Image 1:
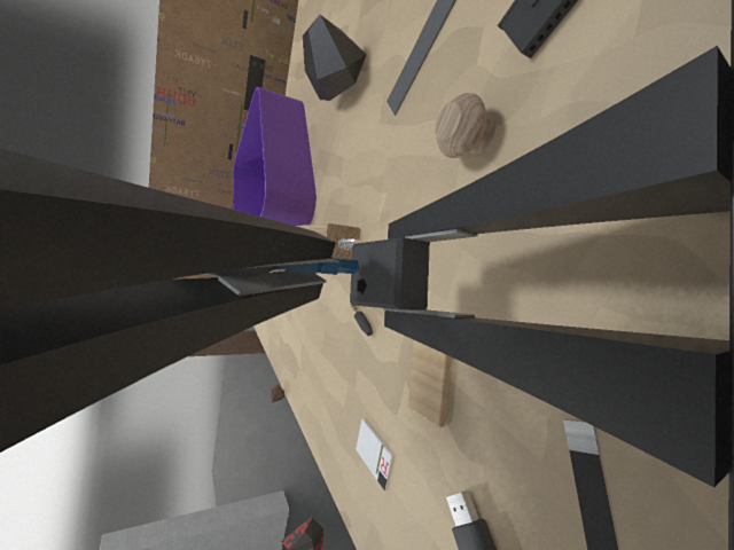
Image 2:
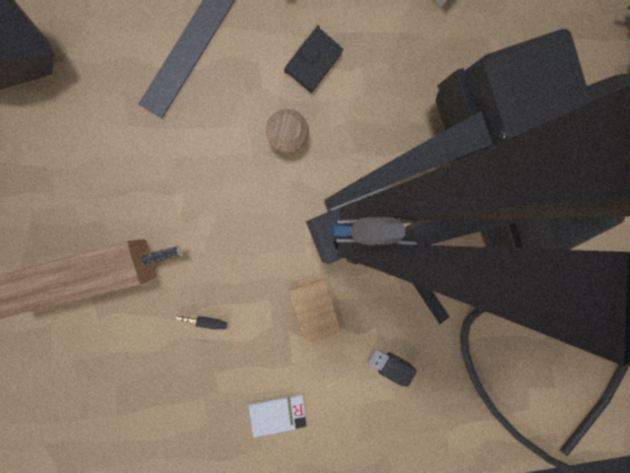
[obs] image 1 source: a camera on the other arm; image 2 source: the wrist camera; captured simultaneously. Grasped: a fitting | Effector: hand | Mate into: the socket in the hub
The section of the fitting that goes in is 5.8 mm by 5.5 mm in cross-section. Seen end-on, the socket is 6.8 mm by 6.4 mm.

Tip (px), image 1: (355, 266)
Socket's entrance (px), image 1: (361, 285)
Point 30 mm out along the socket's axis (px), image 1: (293, 281)
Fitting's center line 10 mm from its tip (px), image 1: (333, 264)
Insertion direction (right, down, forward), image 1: [0.78, 0.06, 0.62]
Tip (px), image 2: (336, 230)
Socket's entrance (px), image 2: (339, 243)
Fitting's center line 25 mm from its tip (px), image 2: (353, 230)
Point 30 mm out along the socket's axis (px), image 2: (361, 244)
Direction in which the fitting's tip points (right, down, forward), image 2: [-0.24, -0.03, 0.97]
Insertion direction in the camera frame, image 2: [-0.26, 0.00, 0.97]
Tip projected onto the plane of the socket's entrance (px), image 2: (334, 230)
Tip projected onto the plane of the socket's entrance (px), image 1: (362, 267)

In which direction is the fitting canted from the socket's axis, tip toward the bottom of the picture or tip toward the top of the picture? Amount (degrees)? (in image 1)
1.2 deg up

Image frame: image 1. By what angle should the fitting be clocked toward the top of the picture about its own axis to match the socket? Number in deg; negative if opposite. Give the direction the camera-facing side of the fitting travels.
20.7

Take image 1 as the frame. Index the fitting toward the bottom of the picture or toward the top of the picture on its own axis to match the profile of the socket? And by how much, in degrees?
20.7 deg up

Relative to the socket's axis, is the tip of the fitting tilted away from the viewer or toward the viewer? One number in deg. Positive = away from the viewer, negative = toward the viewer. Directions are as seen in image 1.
-1.7
